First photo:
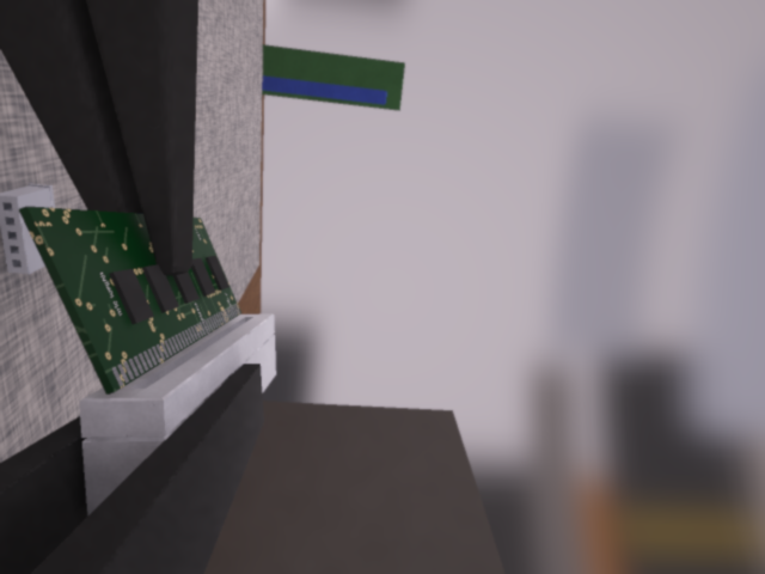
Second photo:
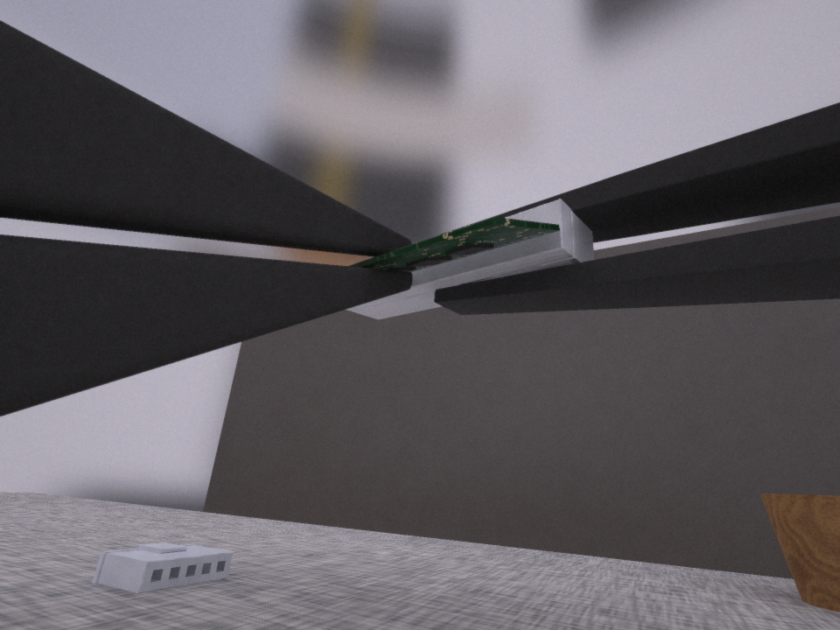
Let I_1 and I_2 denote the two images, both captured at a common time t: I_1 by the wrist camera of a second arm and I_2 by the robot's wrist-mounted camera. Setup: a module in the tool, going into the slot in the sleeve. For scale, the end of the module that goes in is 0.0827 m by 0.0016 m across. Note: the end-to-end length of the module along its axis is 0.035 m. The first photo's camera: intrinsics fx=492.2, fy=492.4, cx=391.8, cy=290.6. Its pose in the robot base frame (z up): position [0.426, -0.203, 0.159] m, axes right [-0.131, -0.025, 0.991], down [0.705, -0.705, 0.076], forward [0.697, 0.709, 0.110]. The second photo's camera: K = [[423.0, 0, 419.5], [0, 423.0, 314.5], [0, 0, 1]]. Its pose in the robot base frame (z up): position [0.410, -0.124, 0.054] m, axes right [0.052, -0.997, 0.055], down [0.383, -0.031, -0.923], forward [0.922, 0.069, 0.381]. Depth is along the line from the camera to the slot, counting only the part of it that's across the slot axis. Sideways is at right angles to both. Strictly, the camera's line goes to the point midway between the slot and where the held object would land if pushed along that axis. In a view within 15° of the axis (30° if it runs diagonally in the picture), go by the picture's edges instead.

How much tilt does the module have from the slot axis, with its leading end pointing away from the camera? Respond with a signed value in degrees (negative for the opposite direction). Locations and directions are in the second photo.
+12
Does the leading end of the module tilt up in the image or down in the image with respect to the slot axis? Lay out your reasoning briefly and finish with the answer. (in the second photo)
Leading end at (437, 262)
30 mm back along its center line: (372, 264)
If it were straight, that would be at (369, 227)
The difference has a component of 31.8 px down in the image
At about 3.65 px/mm, that's 31.8 / 3.65 = 8.7 mm
Its back end leans asin(8.7 / 30) = 17° that way, so its leading end points up in the image
So: up
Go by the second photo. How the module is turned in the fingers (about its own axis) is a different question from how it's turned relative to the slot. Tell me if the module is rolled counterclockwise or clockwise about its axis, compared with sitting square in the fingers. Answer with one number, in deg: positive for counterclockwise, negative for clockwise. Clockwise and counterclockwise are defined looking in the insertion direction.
+9
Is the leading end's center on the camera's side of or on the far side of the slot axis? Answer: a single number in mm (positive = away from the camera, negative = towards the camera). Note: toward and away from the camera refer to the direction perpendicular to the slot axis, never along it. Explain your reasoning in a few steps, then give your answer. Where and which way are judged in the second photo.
The second photo: leading end at (437, 262), slot at (426, 263)
The first photo: leading end at (195, 341), slot at (211, 341)
Let g be the gap along the axis, d the offset away from the second photo's camera, and s the offset downward in the second photo
s ≈ -2.1 mm
In the second photo it looks -3.3 mm out along the axis: 0.73 g + 0.68 d + 0.01 s = -3.3
In the first photo it looks 0.3 mm out along the axis: 0.98 g + 0.12 d + 0.16 s = 0.3
Solving: g = 1.4 mm, d = -6.4 mm
So: -6.4
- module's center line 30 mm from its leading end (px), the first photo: (148, 233)
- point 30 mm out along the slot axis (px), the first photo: (206, 231)
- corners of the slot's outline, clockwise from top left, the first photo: (130, 388), (245, 316), (253, 316), (146, 387)
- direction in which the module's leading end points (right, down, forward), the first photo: [0.35, 0.93, 0.13]
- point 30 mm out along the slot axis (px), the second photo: (358, 230)
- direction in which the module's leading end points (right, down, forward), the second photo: [0.63, -0.12, 0.77]
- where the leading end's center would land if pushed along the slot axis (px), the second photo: (440, 263)
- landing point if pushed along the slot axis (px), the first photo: (196, 346)
